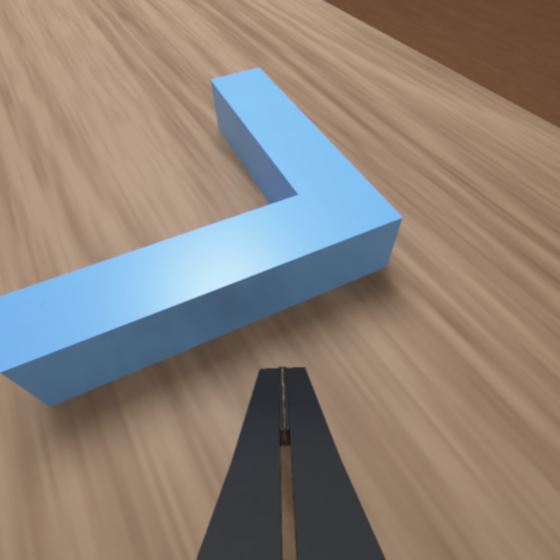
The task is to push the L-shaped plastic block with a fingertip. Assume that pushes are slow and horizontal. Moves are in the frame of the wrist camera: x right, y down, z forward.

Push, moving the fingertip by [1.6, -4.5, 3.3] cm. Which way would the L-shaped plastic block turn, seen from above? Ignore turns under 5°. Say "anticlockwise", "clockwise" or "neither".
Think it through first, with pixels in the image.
The push goes from [282, 373] to [320, 247].
In the image, it goes mostly up.
The center of mass is at [247, 213]. Projected to the push's height, it's at [248, 217].
The push's line passes right of the center of mass.
Pushing up, right of the center of mass, turns it counterclockwise.
Answer: anticlockwise

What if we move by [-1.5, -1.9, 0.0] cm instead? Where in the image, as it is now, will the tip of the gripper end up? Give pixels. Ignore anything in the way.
[238, 318]
